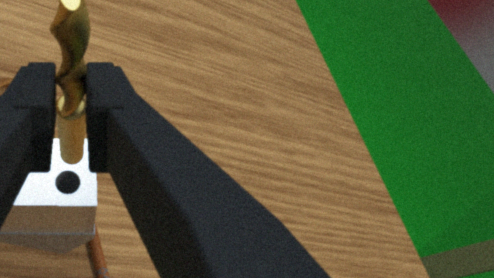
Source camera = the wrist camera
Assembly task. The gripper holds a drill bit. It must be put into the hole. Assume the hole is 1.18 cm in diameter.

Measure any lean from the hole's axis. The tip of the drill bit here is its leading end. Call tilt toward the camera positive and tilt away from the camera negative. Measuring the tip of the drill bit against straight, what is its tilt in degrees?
-8°

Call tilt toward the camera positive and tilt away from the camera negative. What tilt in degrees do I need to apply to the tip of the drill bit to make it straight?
+8°

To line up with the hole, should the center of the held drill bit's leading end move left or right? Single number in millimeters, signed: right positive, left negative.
-2

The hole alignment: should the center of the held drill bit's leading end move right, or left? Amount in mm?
Left, 2 mm

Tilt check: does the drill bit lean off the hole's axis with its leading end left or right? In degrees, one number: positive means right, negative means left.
1

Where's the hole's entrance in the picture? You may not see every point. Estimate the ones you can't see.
(67, 182)

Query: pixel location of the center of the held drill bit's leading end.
(71, 154)

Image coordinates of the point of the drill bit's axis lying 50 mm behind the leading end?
(71, 103)

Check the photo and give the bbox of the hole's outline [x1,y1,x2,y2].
[55, 170, 79, 193]

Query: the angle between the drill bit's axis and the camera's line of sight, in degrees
20°

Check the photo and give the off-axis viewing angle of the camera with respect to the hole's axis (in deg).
25°

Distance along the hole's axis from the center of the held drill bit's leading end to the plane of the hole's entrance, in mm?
28 mm

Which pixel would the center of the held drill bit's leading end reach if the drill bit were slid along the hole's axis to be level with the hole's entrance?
(71, 182)
